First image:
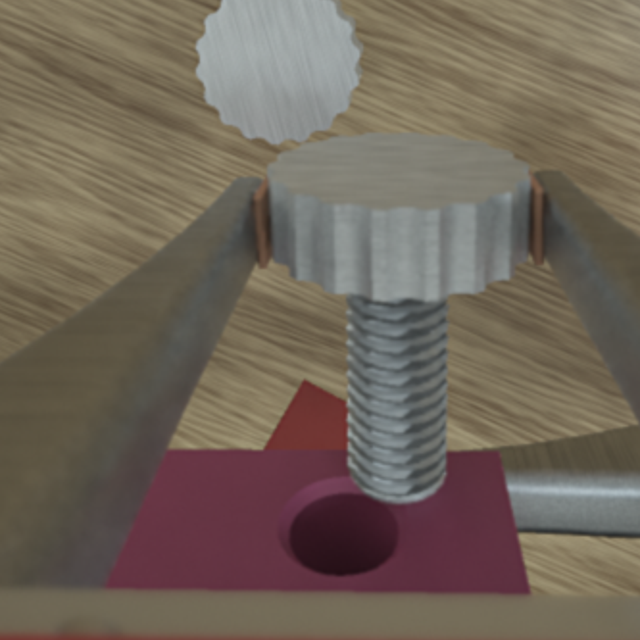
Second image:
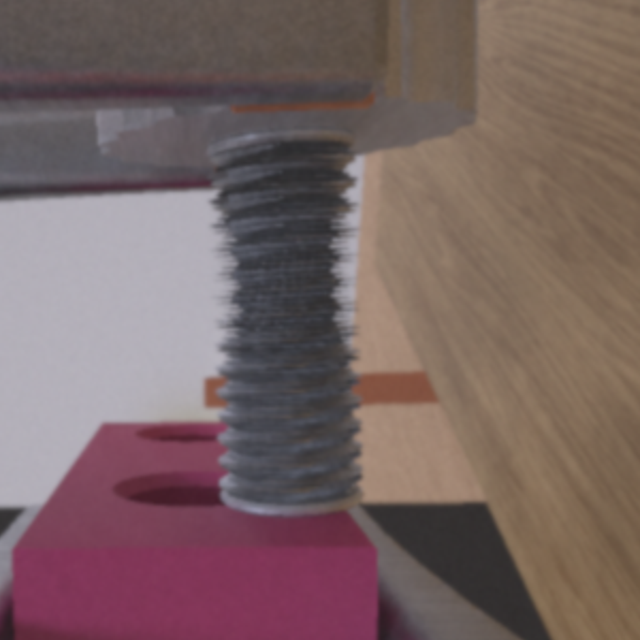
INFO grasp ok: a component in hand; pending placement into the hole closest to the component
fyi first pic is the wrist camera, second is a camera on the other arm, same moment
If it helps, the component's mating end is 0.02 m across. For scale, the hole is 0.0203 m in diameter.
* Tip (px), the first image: x=397, y=469
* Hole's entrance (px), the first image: x=343, y=522
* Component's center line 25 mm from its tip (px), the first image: x=397, y=355
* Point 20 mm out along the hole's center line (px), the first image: x=339, y=421
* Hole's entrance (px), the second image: x=191, y=487
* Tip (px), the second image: x=291, y=499
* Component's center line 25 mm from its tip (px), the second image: x=285, y=318
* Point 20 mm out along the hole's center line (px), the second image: x=189, y=355
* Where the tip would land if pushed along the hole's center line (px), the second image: x=291, y=502
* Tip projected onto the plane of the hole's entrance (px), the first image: x=397, y=472

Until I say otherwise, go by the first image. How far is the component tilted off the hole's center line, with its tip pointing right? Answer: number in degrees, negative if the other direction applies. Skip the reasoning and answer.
-1

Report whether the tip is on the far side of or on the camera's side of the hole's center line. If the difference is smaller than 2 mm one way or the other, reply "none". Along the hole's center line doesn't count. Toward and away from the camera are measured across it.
Far side

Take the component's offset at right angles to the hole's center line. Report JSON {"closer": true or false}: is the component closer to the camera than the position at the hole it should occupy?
{"closer": false}

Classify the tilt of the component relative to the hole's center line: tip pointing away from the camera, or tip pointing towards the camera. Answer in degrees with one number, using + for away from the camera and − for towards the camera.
+2

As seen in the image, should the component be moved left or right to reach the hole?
Left

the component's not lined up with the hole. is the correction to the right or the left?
to the left
